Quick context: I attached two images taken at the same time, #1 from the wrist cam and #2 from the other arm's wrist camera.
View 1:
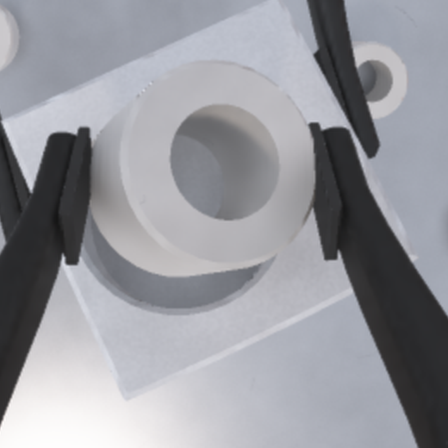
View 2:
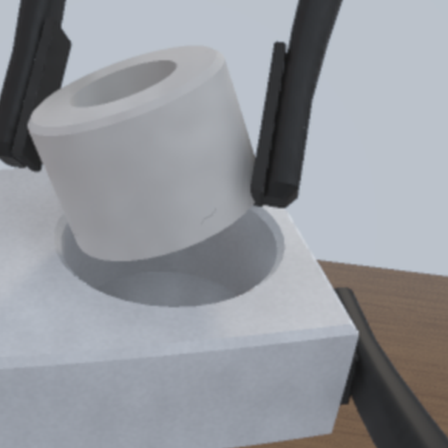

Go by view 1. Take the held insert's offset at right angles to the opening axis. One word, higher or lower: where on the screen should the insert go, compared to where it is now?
lower

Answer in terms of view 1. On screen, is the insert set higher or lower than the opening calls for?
higher

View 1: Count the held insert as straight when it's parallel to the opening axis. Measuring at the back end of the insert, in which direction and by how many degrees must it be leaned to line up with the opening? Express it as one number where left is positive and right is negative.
+21°

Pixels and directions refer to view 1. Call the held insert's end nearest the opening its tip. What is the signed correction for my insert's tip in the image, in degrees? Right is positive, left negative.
21°

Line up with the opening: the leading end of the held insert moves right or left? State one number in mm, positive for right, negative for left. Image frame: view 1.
0
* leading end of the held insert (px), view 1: (177,184)
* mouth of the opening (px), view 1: (178,204)
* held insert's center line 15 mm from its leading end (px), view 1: (209,169)
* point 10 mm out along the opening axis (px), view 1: (176,196)
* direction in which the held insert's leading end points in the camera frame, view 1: [-0.34, 0.30, 0.89]
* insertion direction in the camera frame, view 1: [0.02, 0.31, 0.95]
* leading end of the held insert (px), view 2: (167,205)
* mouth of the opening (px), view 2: (169,234)
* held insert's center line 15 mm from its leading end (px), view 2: (137,122)
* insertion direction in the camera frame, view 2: [-0.02, 0.84, 0.54]
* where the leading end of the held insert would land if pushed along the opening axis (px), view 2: (166,242)
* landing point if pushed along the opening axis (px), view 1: (178,190)
